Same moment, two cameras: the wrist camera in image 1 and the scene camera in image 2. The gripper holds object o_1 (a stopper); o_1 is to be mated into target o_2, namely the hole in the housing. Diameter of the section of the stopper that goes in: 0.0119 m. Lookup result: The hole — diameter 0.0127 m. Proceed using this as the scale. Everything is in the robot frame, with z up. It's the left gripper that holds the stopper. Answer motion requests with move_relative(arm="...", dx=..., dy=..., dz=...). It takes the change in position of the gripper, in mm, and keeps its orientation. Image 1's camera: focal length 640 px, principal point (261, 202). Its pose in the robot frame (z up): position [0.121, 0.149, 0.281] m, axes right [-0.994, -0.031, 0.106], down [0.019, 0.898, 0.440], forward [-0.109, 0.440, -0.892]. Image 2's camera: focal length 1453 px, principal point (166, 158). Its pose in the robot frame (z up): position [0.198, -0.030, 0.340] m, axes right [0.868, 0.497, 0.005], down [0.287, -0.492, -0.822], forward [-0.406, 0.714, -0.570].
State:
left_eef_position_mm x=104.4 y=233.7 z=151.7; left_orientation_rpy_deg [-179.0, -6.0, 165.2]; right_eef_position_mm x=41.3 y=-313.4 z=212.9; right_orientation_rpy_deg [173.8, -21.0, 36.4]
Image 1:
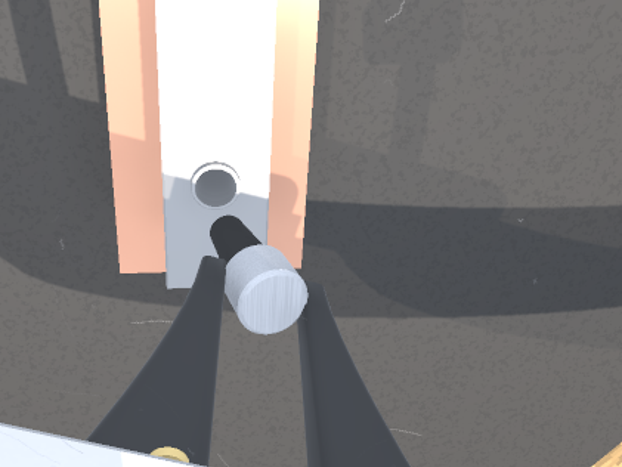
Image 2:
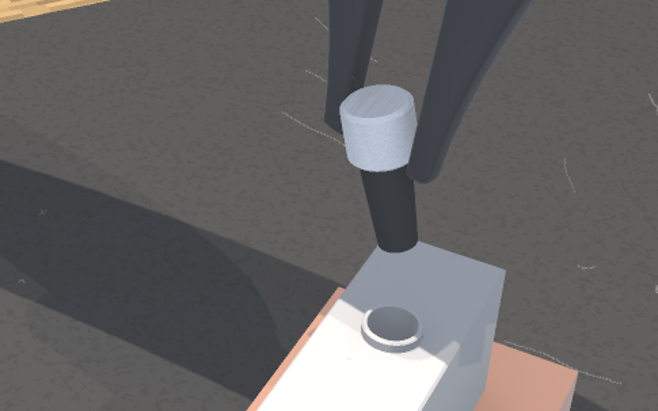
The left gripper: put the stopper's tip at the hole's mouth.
move_relative(arm="left", dx=2.0, dy=-2.2, dz=-23.2)
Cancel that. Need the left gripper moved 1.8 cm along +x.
move_relative(arm="left", dx=18.0, dy=0.0, dz=0.0)
